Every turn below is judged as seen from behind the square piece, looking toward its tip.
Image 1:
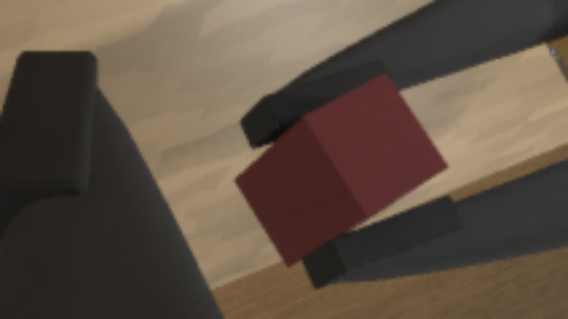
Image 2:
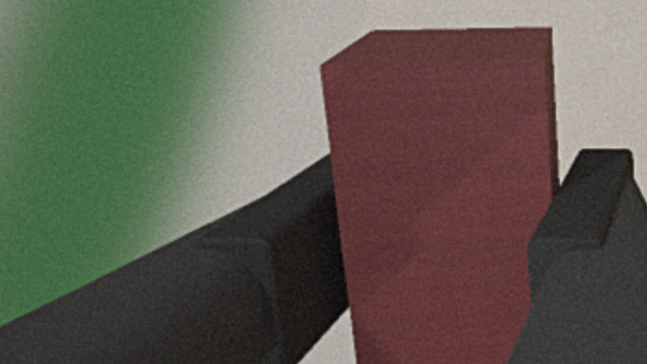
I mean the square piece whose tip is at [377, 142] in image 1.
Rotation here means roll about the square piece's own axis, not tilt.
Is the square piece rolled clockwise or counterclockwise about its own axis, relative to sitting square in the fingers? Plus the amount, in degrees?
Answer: Clockwise, 8.8°
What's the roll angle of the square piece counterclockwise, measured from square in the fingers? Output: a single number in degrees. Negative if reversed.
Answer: -8.8
